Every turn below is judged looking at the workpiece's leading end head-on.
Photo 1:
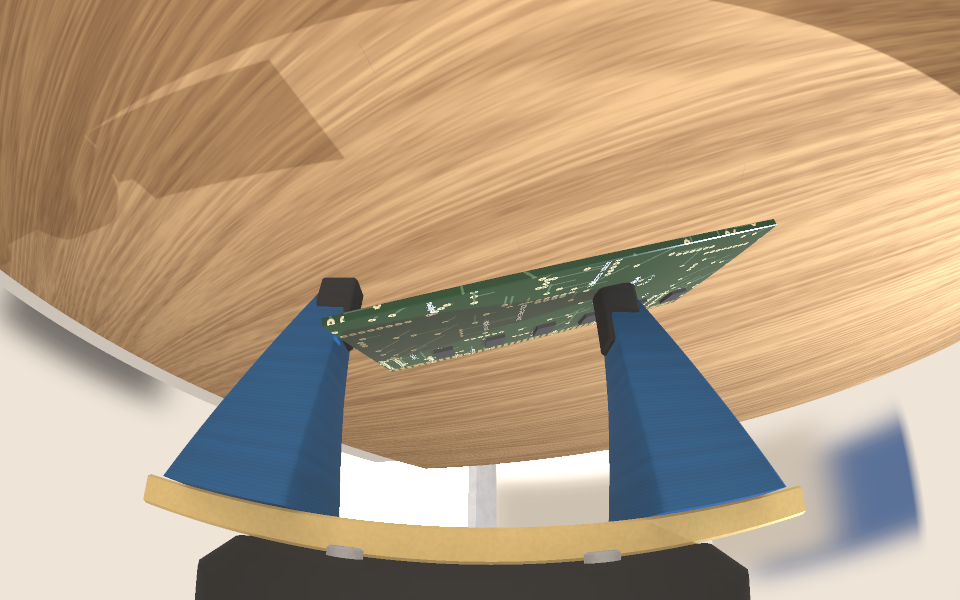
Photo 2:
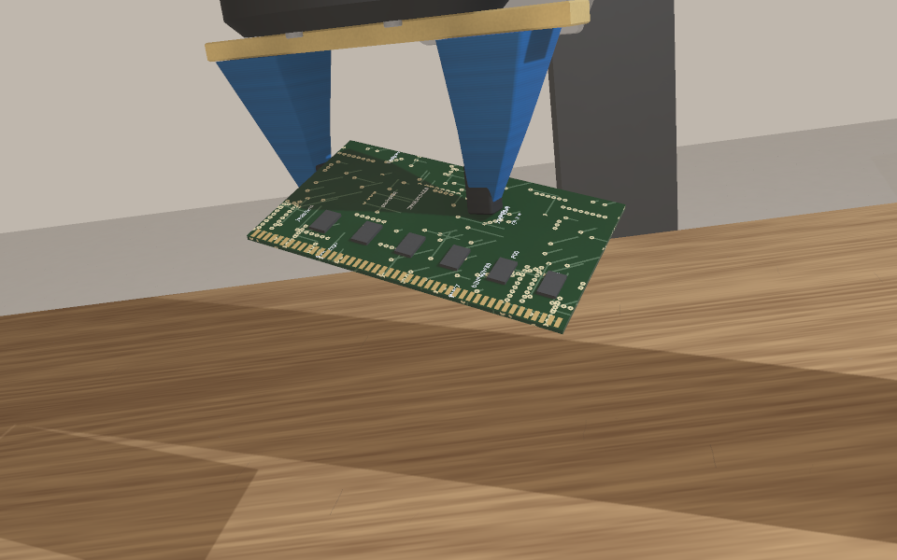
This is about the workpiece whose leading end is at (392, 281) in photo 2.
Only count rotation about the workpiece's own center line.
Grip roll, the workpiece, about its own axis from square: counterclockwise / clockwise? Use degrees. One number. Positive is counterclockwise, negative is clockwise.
-14
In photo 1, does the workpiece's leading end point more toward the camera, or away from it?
away
